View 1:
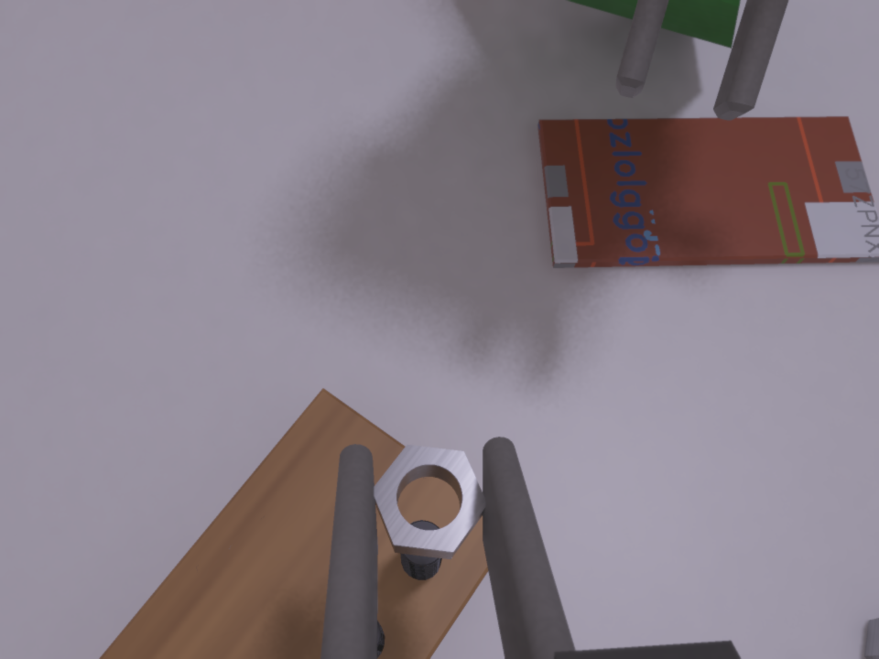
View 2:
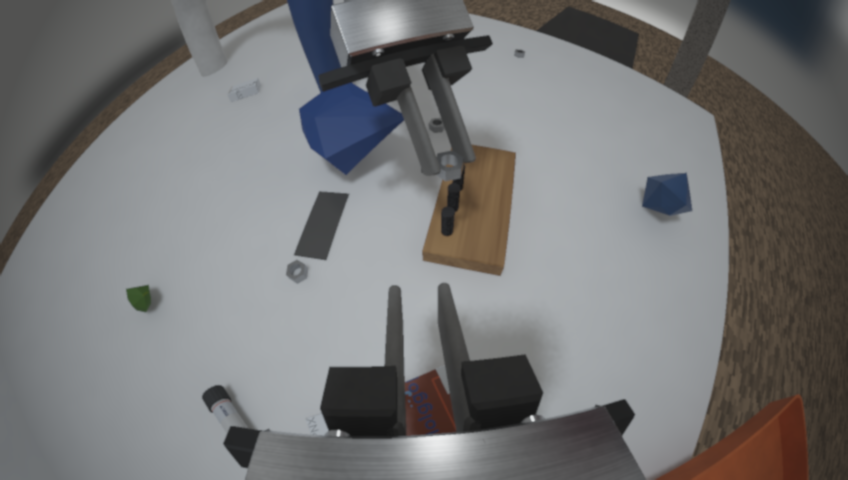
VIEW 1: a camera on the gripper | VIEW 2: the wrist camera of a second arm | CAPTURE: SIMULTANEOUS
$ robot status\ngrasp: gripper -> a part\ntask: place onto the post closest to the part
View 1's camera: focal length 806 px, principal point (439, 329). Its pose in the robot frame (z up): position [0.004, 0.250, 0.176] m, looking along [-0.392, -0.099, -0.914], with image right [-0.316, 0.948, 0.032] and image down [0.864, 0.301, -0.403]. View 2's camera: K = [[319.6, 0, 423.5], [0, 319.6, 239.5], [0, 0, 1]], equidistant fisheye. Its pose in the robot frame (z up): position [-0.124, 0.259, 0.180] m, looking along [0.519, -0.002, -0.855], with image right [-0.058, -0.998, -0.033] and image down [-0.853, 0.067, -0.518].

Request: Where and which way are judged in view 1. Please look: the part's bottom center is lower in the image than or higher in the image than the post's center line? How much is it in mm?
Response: 0.6 mm lower

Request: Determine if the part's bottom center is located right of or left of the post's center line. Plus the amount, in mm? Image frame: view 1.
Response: 0.4 mm right

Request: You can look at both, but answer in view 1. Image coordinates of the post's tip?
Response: (422, 542)

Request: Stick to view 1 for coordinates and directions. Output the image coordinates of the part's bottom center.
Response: (428, 507)

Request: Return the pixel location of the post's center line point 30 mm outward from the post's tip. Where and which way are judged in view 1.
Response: (425, 507)

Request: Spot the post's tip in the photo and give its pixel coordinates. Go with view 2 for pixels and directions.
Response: (448, 211)

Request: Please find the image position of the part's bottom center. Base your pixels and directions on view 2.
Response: (448, 170)

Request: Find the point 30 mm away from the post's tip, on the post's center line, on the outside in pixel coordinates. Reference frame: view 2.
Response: (449, 175)

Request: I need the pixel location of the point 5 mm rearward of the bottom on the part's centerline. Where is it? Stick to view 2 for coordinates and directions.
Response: (449, 163)

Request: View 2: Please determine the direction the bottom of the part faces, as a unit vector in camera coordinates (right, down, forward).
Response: [0.03, 0.52, 0.85]

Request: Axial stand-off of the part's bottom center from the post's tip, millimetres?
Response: 32.8 mm

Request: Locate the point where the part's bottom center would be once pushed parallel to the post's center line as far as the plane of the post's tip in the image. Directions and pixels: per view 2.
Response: (447, 210)

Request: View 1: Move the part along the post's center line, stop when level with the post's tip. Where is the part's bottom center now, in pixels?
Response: (424, 546)
